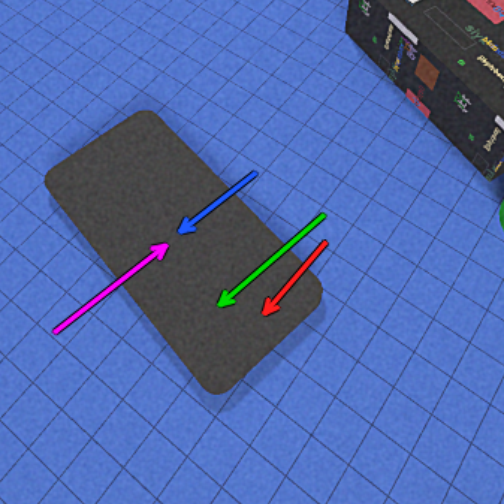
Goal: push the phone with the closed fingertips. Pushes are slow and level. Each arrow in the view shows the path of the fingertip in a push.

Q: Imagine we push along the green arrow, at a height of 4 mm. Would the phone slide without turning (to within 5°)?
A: No.
